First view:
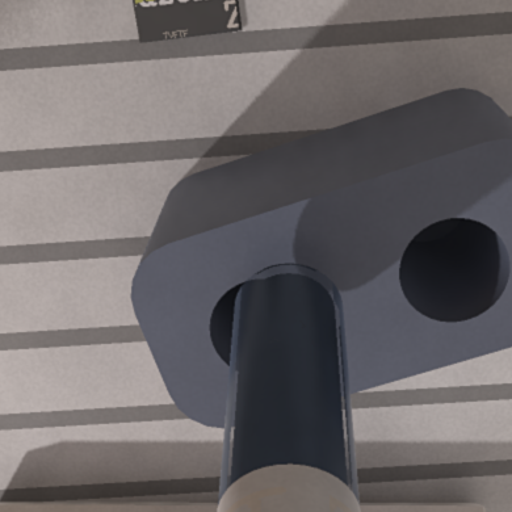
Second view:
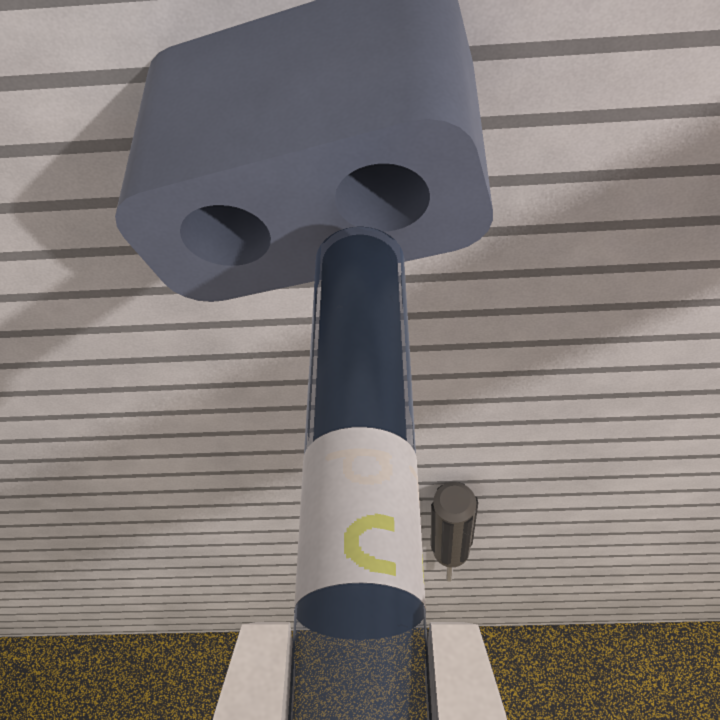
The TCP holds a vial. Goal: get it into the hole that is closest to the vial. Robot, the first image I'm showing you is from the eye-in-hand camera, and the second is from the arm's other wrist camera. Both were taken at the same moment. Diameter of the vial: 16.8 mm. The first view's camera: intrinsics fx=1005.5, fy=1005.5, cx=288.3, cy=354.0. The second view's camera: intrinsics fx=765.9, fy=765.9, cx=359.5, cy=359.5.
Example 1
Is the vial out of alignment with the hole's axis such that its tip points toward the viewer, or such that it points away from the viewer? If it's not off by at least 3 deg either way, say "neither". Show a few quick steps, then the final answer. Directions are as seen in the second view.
If it were straight, the vial would be seen about 50° from end-on
It's seen about 40° from end-on
Its tail end leans 50 - 40 = 10° toward the viewer, so its tip points away from the viewer
So: Away
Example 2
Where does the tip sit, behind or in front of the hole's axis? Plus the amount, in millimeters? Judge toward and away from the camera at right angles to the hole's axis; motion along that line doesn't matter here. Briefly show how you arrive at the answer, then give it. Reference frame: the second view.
The second view: tip at x=360, y=258, hole at x=382, y=199
The first view: tip at x=288, y=307, hole at x=263, y=329
Let g be the gap along the axis, d the offset away from the second view's camera, and s the offset to the right in the second view
s ≈ -4.4 mm
In the second view it looks 10.9 mm out along the axis: 0.71 g + 0.7 d + 0.01 s = 10.9
In the first view it looks -3.7 mm out along the axis: 0.4 g - 0.91 d + 0.09 s = -3.7
Solving: g = 8.3 mm, d = 7.3 mm
So: Behind, 7.3 mm
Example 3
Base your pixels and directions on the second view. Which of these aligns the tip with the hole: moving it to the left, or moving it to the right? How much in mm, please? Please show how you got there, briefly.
Tip at x=360, y=258, hole at x=382, y=199
Gap along the axis ≈ 8.3 mm
Pushed straight in, it lands at x=359, y=226
Its miss has a component of 23.0 px to the left
Scale that way ≈ 5.21 px/mm
Offset = 23.0 / 5.21 = 4.4 mm
So: Right, 4.4 mm
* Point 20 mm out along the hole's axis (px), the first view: x=259, y=382
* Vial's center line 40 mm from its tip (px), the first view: x=288, y=480
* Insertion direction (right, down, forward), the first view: [0.00, -0.42, 0.91]
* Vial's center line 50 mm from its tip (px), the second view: x=360, y=480
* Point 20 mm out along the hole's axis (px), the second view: x=384, y=283
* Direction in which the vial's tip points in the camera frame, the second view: [0.00, -0.74, 0.68]
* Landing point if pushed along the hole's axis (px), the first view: x=289, y=288
